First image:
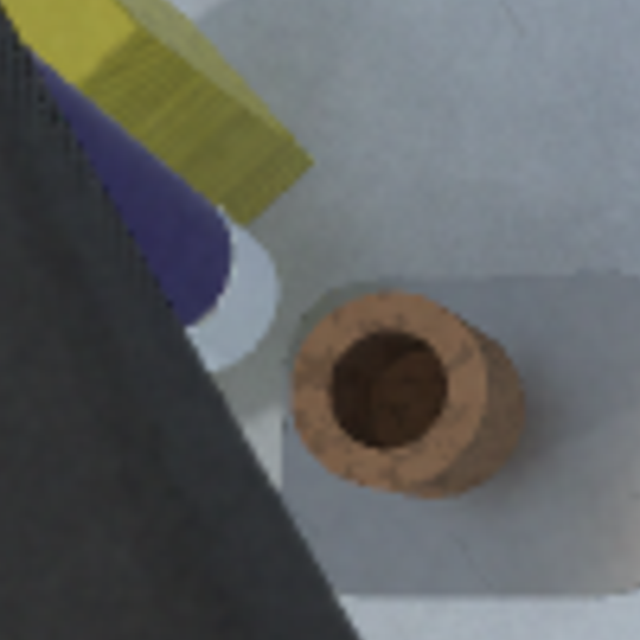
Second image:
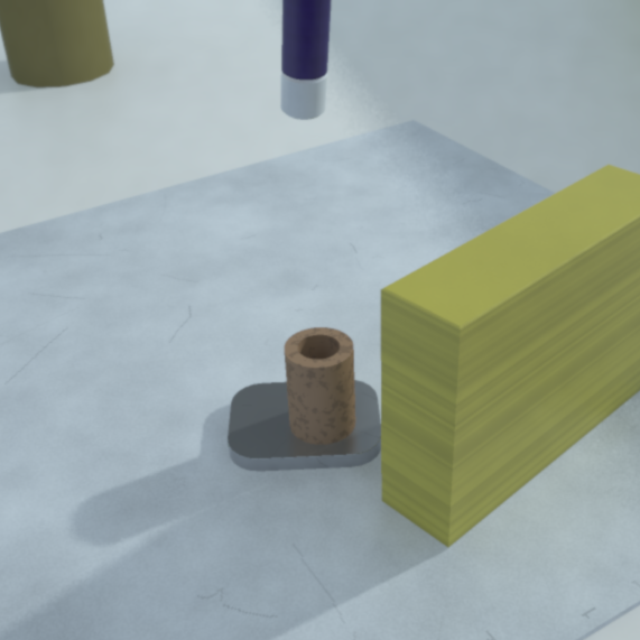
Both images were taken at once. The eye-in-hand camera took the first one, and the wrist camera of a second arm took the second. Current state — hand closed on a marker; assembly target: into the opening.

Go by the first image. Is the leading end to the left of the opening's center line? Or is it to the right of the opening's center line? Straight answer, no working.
Right
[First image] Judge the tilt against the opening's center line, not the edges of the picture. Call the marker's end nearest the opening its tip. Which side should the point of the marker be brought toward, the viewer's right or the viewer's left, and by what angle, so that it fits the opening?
The viewer's left, 4°
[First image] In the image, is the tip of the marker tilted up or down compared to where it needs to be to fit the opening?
down
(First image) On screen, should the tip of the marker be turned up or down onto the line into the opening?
up
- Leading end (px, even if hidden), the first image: (209,301)
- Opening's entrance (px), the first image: (387,389)
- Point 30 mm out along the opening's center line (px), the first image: (329,365)
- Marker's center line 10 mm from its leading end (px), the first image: (165,269)
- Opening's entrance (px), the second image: (318,346)
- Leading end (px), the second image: (302,110)
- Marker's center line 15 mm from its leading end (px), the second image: (304,58)
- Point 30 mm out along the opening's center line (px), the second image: (314,266)
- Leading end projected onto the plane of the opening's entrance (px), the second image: (315,348)
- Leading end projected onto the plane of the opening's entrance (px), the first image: (396,384)
